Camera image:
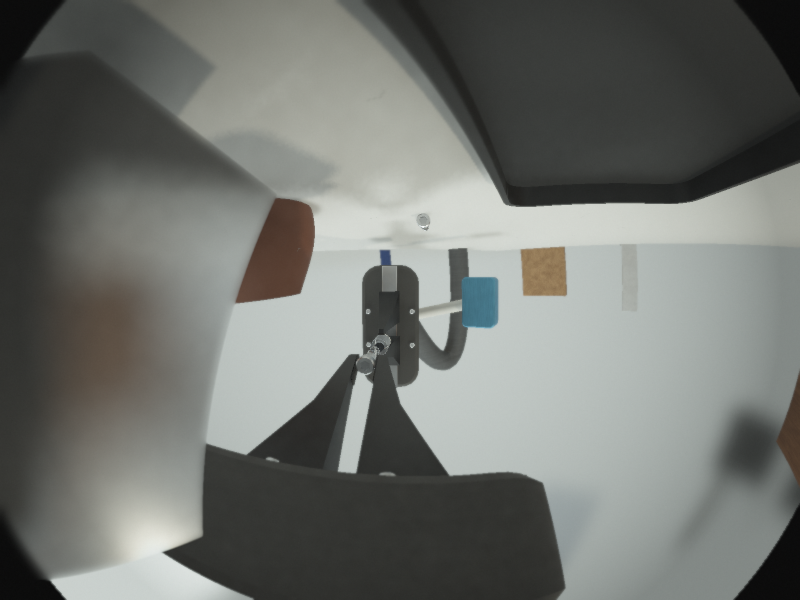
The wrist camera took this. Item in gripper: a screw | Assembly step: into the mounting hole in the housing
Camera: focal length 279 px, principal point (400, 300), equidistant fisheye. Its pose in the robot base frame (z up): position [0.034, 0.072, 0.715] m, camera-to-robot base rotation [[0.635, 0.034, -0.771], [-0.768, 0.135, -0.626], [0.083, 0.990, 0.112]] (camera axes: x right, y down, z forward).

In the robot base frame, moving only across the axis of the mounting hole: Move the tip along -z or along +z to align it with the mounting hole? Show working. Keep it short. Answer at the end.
Move right ≈ -0.1 mm, along [0.67, -0.73, 0.08]
Move down in the image ≈ 2.5 mm, along [0.00, 0.11, 0.99]
z: -0.1 × 0.08 + 2.5 × 0.99 = 2.5 mm
Final answer: +z
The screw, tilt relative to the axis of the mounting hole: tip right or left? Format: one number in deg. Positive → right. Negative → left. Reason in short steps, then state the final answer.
Tip at (374, 350)
30 mm back along its center line: (366, 364)
If it were straight, that would be at (366, 364)
The difference has a component of 0.0 px right
At about 1.99 px/mm, that's 0.0 / 1.99 = 0.0 mm
Its back end leans asin(0.0 / 30) = 0° that way
Final answer: 0
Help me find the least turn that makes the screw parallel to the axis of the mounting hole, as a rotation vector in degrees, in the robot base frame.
[0, 0, 0]
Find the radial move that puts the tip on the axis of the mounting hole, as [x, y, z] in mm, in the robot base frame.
[-0.1, 0.4, 2.5]
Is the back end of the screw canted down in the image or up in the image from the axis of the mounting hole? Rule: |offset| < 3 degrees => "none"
none
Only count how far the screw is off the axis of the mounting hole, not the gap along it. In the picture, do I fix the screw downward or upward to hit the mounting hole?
Fix it downward in the picture.
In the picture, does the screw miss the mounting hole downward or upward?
It misses upward in the picture.
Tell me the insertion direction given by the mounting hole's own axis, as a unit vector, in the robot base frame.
[-0.74, -0.67, 0.08]
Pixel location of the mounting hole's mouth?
(379, 347)
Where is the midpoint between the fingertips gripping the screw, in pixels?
(368, 357)
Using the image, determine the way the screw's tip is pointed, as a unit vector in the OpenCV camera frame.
[0.05, -0.04, 1.00]
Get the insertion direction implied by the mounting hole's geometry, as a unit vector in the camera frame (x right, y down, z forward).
[0.05, -0.04, 1.00]
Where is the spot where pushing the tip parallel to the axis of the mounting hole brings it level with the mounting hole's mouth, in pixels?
(379, 343)
